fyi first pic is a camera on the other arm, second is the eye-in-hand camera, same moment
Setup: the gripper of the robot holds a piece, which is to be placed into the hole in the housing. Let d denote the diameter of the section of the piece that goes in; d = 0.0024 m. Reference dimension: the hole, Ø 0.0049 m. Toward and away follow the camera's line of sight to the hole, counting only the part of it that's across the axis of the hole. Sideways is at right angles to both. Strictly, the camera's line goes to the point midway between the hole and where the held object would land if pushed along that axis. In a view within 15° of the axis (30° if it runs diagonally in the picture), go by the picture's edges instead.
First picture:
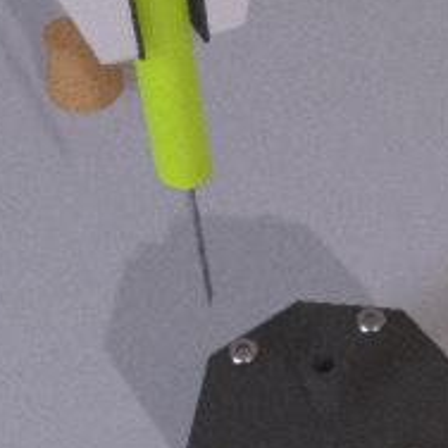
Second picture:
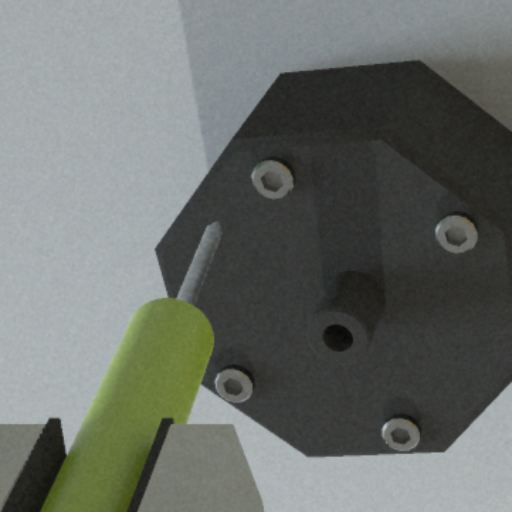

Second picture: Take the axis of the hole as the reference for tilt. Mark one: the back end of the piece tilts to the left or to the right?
right

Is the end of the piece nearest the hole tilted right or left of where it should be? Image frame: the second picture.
left

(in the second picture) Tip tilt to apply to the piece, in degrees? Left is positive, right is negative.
-5°

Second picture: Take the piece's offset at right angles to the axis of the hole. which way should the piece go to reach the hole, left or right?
right

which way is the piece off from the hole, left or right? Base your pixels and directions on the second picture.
left

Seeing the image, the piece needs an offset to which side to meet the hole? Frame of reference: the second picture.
The right

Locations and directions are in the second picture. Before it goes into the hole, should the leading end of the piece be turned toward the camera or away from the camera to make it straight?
toward

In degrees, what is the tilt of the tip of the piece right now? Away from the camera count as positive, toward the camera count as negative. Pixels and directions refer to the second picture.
+6°

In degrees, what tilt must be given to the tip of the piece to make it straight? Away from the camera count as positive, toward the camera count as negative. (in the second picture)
-6°

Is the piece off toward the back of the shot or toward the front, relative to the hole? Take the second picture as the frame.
Toward the front

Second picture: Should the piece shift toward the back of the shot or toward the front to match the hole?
Toward the back

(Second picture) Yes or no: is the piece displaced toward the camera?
Yes
